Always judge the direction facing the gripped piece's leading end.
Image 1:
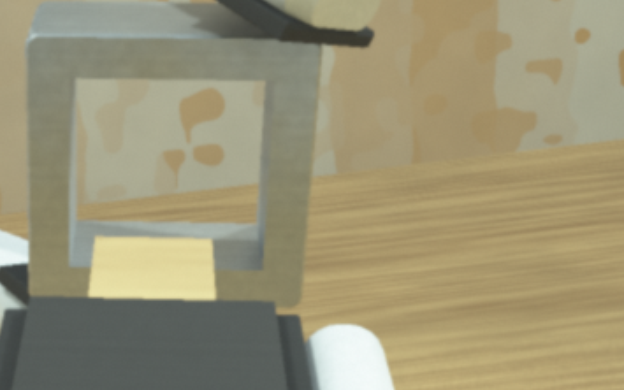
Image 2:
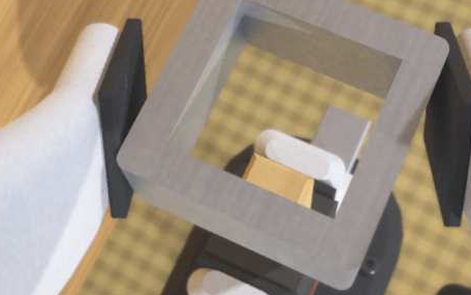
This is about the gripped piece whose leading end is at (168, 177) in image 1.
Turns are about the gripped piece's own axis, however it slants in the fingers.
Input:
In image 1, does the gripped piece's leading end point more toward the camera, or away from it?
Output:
Toward
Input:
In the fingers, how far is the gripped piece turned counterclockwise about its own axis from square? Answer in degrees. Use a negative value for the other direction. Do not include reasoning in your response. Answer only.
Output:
23
